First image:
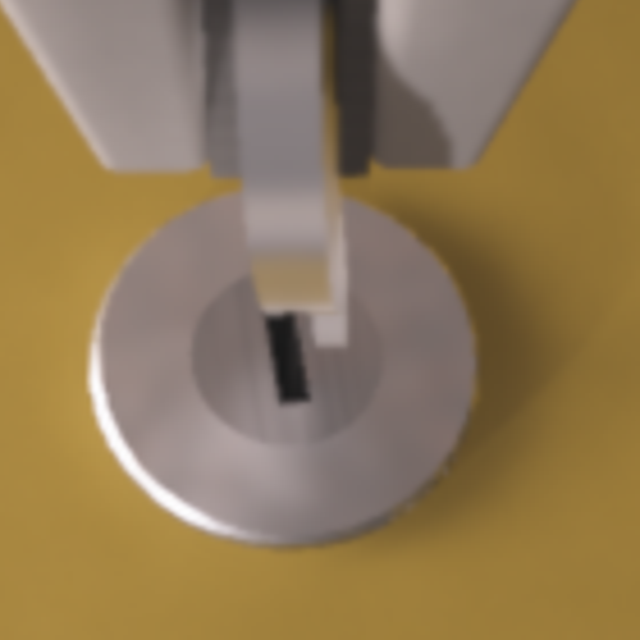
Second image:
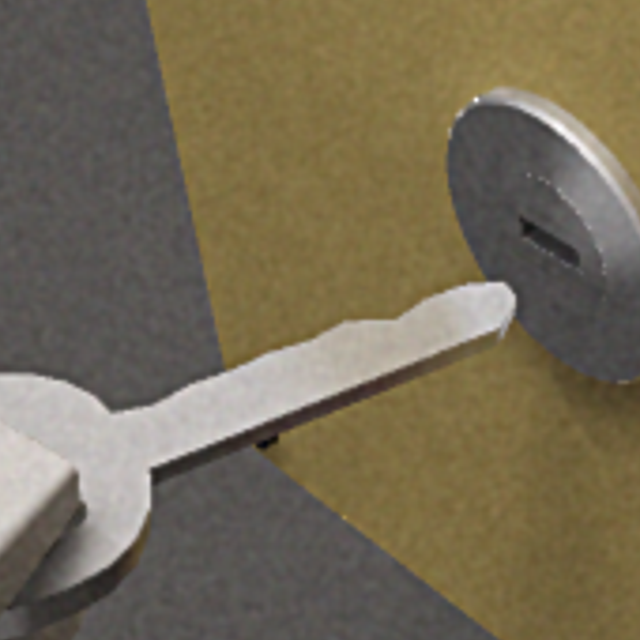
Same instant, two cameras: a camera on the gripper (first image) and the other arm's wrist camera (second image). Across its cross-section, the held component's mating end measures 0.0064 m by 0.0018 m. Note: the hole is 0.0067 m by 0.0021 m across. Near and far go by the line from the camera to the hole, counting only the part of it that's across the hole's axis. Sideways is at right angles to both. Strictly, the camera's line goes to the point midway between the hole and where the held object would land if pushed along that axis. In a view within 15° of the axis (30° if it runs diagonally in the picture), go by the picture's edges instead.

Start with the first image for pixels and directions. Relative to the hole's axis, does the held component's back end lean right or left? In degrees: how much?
Left, 5 degrees

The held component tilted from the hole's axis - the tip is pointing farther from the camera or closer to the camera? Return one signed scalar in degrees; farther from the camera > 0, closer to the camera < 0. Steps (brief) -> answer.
Tip at [332, 325]
30 mm back along its center line: [309, 150]
If it were straight, that would be at [377, 55]
The difference has a component of 97.1 px closer to the camera
At about 19.04 px/mm, that's 97.1 / 19.04 = 5.1 mm
Its back end leans asin(5.1 / 30) = 10° that way, so its tip points farther from the camera
So: 10

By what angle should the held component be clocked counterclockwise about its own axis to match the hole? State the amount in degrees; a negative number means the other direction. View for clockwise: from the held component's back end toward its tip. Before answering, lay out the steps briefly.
Across its tip, its midline runs from [317, 325] to [347, 325]
Matched to the hole, that would run from [318, 327] to [347, 322]
So it's rolled about 9° clockwise
So: 9
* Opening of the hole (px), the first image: [286, 356]
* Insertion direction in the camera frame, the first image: [-0.05, 0.30, 0.95]
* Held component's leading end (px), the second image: [508, 297]
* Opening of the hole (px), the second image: [550, 243]
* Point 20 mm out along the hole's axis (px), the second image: [350, 376]
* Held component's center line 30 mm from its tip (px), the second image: [154, 437]
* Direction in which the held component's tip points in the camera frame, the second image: [0.82, -0.25, 0.52]
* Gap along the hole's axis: 4.5 mm
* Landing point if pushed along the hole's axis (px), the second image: [551, 268]
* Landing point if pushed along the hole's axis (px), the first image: [327, 354]

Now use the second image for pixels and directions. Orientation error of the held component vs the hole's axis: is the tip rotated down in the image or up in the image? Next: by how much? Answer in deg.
Down, 11 degrees

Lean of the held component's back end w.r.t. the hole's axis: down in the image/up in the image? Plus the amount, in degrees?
Up, 11 degrees

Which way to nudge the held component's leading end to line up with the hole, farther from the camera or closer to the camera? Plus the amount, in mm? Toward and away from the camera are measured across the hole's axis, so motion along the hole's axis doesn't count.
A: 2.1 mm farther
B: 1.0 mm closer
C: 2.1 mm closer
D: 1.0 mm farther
C

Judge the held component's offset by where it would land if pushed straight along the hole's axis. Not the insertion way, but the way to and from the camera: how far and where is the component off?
2.1 mm too far from the camera
